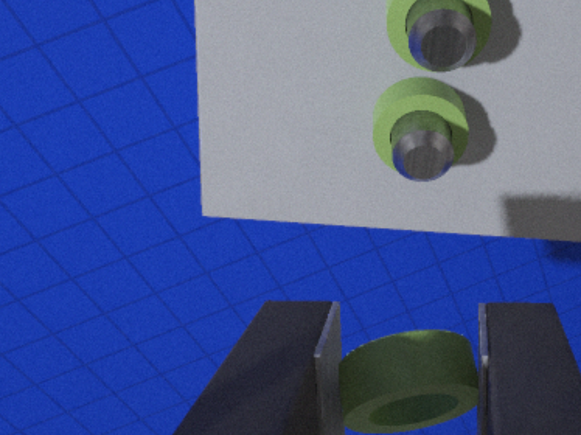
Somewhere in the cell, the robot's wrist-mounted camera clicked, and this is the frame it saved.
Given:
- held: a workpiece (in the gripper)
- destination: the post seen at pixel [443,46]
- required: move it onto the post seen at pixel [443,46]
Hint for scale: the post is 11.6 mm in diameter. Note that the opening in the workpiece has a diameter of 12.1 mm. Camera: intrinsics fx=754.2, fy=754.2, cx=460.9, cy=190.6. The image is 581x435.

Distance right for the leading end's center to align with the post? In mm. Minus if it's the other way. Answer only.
10.8
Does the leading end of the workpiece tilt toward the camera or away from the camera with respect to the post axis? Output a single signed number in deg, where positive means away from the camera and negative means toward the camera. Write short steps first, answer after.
If it were straight, the workpiece would be seen about 48° from end-on
It's seen about 70° from end-on
Its back end leans 70 - 48 = 22° away from the camera, so its leading end points toward the camera
=> -22
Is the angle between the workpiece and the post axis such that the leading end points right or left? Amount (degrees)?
Left, 5 degrees
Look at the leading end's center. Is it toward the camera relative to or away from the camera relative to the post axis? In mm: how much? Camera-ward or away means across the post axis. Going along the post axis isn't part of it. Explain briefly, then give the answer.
Leading end at [404, 357], post at [443, 46]
Gap along the axis ≈ 44.6 mm
Pushed straight on, it lands at [395, 172]
Its miss has a component of 120.2 px away from the camera
Scale that way ≈ 4.95 px/mm
Offset = 120.2 / 4.95 = 24.3 mm
=> Away, 24.3 mm
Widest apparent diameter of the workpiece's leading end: 136 px
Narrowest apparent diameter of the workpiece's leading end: 48 px
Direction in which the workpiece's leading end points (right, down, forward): [-0.20, -0.83, 0.52]
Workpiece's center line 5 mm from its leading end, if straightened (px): [406, 386]
